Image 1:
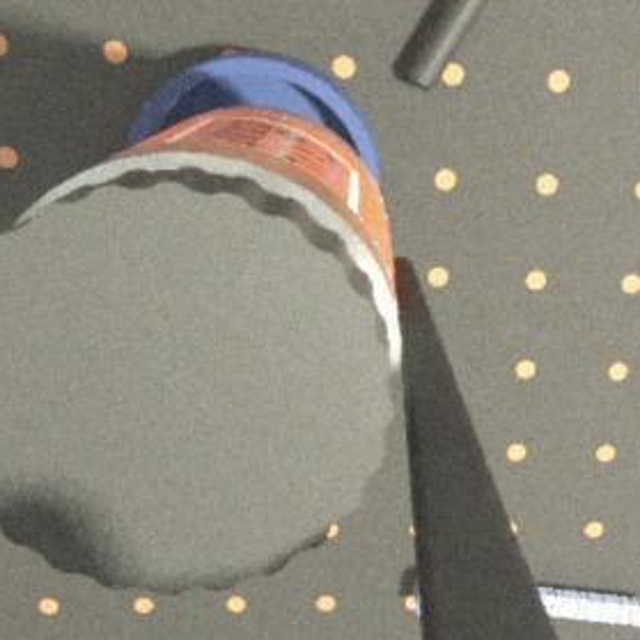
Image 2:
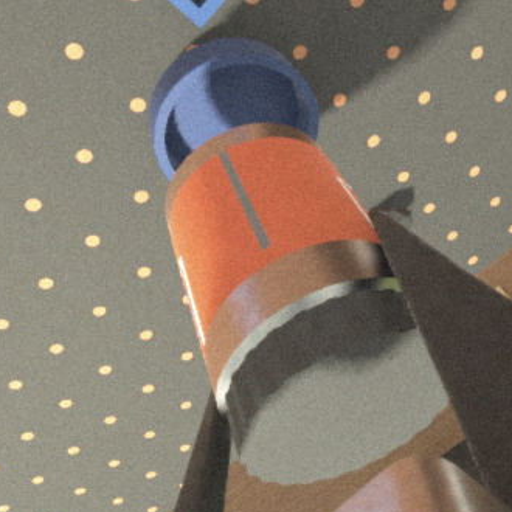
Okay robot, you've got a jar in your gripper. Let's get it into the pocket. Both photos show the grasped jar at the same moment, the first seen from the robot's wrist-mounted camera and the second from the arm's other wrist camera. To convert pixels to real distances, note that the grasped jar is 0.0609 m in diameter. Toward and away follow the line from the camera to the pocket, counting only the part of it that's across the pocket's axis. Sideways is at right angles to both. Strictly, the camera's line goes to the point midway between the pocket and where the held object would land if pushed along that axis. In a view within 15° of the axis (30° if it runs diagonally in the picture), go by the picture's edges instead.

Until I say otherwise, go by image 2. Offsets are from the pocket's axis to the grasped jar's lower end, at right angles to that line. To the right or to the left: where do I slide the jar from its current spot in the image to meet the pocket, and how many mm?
To the right, 7 mm
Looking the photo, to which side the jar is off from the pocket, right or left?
Left
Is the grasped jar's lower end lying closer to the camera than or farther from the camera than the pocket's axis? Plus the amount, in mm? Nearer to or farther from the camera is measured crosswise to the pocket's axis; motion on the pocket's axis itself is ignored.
0 mm
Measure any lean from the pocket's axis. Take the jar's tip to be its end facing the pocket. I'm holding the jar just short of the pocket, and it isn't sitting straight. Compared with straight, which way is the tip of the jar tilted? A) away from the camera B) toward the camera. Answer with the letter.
B
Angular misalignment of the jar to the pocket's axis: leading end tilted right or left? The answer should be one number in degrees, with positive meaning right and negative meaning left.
-1
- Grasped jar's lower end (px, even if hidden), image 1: [258, 234]
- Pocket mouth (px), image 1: [253, 185]
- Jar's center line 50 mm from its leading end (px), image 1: [221, 304]
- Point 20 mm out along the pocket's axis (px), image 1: [242, 204]
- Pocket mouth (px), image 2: [240, 135]
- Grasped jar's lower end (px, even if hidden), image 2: [249, 195]
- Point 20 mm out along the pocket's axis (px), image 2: [252, 159]
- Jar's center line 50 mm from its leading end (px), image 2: [298, 295]
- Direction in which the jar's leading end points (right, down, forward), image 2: [-0.33, -0.57, 0.76]
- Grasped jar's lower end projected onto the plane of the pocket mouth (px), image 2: [226, 143]
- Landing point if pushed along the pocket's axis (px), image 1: [277, 192]
